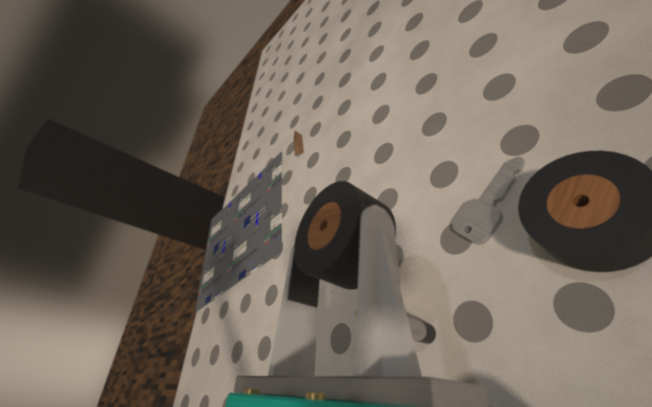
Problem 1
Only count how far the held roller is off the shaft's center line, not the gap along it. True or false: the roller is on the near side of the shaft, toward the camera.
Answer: False
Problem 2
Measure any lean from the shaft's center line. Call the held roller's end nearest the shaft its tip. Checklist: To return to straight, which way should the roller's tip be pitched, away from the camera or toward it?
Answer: The tip should be pitched 5° away from the camera.
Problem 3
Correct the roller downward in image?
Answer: Yes
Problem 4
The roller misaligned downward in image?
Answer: No
